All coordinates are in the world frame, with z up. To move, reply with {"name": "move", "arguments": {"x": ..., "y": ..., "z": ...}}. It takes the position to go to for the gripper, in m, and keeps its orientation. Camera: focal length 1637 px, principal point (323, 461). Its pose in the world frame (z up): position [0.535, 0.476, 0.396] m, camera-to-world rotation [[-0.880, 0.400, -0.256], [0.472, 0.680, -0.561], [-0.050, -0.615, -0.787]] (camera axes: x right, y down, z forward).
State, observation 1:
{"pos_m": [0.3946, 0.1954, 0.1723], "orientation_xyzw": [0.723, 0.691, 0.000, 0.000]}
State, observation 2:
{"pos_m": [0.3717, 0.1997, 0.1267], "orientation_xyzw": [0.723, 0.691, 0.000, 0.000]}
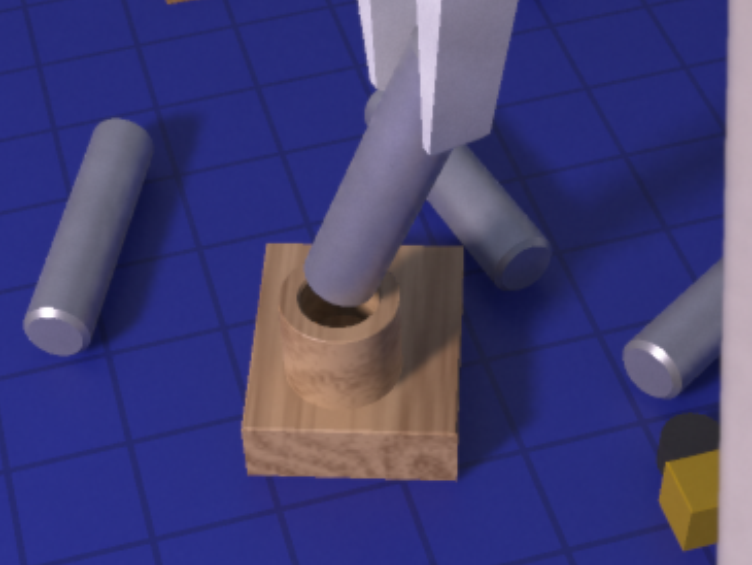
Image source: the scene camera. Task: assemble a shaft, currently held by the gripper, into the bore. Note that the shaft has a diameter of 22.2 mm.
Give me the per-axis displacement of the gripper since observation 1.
[-0.0229, 0.0043, -0.0456]
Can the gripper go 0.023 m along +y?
{"name": "move", "arguments": {"x": 0.3717, "y": 0.2227, "z": 0.1267}}
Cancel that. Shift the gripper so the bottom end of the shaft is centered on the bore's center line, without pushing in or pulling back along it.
{"name": "move", "arguments": {"x": 0.3726, "y": 0.2010, "z": 0.1267}}
